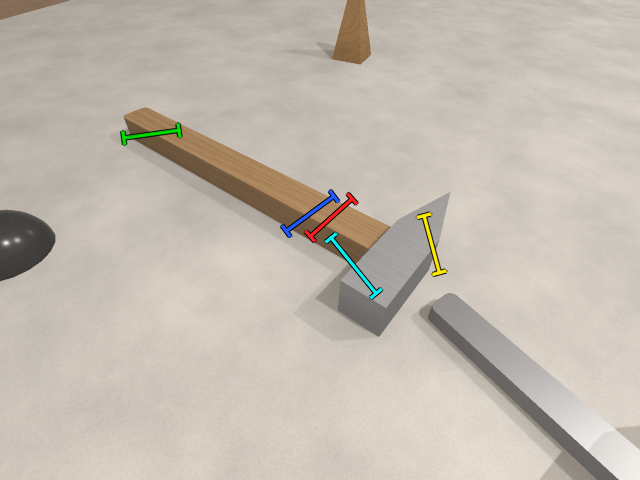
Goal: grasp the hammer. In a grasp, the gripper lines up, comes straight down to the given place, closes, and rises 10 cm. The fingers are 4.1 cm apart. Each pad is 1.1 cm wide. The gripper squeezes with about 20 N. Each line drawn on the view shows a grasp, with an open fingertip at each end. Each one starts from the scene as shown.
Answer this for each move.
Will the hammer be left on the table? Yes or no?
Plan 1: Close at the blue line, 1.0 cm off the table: No
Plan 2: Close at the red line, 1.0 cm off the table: No
